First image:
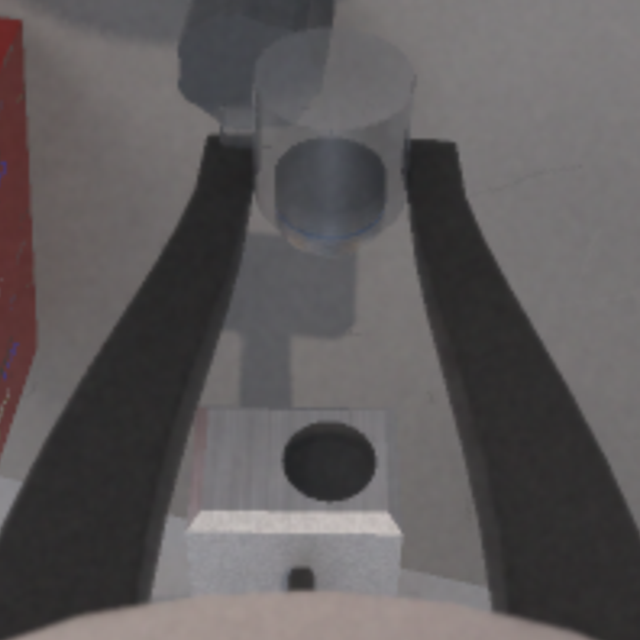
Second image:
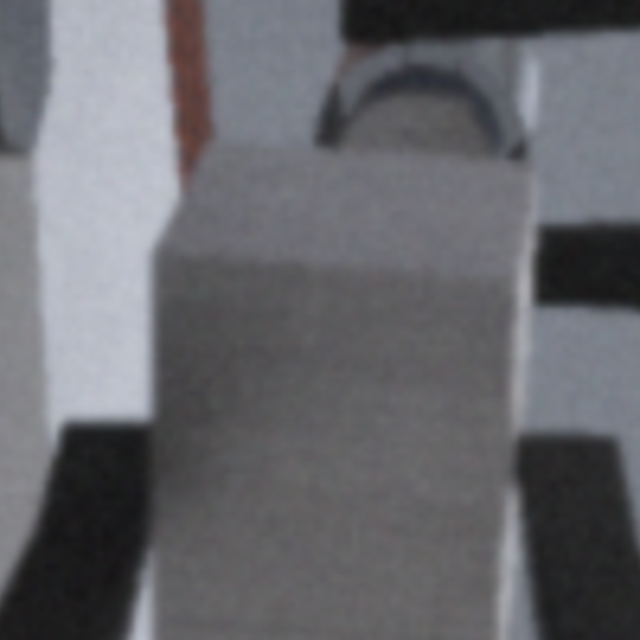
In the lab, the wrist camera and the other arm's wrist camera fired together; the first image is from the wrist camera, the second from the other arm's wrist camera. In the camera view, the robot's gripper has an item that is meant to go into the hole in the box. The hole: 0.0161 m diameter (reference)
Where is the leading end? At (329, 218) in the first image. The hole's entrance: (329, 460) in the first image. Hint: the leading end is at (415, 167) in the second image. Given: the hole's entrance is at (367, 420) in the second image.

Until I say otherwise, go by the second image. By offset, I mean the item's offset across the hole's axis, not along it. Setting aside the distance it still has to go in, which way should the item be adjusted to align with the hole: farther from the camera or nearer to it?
Farther
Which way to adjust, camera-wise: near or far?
Far.
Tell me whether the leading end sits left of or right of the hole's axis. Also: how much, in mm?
2 mm left
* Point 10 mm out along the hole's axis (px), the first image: (330, 424)
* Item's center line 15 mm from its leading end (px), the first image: (331, 141)
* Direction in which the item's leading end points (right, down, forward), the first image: [-0.02, 0.78, 0.62]
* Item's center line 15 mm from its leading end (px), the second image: (429, 119)
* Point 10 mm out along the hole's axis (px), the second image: (381, 369)
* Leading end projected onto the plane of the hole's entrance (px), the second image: (347, 403)
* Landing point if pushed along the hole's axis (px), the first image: (321, 452)
